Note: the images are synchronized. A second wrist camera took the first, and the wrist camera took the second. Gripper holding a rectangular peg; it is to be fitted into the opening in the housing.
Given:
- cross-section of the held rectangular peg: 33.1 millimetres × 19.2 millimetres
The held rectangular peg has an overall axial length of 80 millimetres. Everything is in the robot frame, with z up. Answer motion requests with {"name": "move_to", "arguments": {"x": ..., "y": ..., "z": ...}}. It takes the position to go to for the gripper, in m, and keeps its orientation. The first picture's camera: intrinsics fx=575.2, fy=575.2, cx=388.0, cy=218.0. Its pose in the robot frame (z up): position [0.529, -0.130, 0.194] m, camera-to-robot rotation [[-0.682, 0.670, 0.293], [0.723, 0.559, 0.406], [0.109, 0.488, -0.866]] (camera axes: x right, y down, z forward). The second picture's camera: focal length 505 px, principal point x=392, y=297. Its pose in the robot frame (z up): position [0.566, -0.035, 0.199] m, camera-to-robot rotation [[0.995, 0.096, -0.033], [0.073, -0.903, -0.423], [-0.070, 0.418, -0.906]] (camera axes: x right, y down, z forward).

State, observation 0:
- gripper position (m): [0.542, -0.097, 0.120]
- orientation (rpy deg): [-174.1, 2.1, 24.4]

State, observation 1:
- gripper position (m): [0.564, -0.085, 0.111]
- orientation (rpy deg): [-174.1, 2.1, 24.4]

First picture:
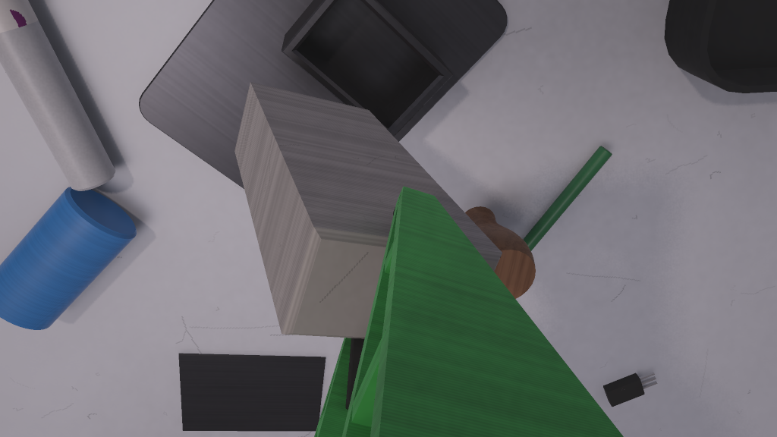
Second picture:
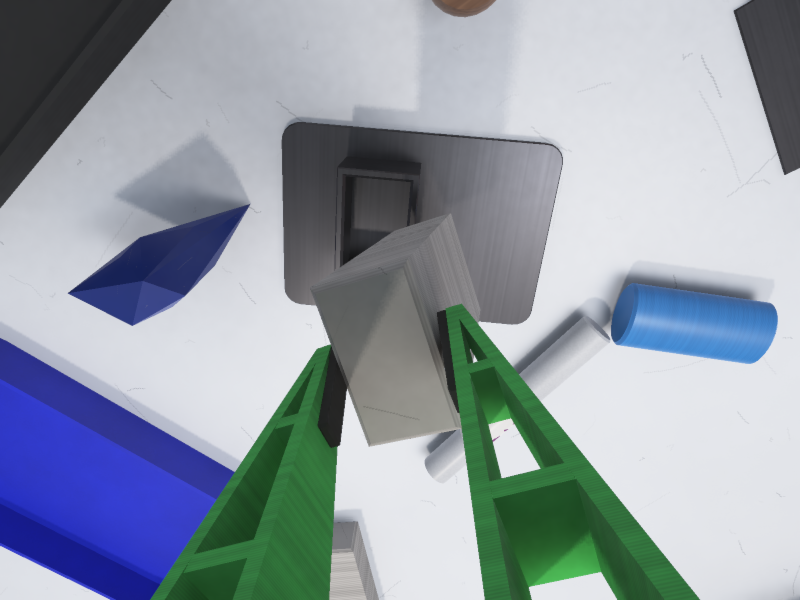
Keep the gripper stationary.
{"name": "move_to", "arguments": {"x": 0.564, "y": -0.085, "z": 0.111}}
